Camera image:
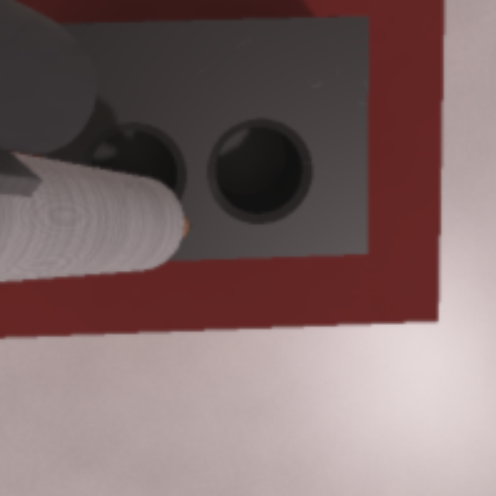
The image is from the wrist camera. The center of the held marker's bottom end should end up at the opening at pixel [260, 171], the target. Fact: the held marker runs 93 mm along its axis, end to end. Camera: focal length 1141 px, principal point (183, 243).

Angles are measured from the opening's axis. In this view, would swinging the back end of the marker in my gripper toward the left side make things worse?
Yes

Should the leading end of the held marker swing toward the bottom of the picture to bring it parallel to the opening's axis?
No

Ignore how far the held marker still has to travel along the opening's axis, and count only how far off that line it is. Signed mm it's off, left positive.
11 mm

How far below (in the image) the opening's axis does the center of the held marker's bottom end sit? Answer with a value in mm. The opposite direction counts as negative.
8

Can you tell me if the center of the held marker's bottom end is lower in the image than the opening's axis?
Yes
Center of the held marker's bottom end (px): (188, 226)
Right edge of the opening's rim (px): (303, 171)
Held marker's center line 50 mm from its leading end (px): (72, 220)
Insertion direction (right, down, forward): [-0.05, -0.19, 0.98]
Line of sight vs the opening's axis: 10 degrees
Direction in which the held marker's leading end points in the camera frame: [0.26, 0.00, 0.97]

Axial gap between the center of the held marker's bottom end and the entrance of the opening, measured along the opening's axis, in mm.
Unclear from nearly end-on: about 0 to 8 mm. A look from the side would help.
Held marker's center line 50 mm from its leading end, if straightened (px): (212, 306)
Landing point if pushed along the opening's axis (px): (187, 224)
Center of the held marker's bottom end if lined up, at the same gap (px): (261, 173)
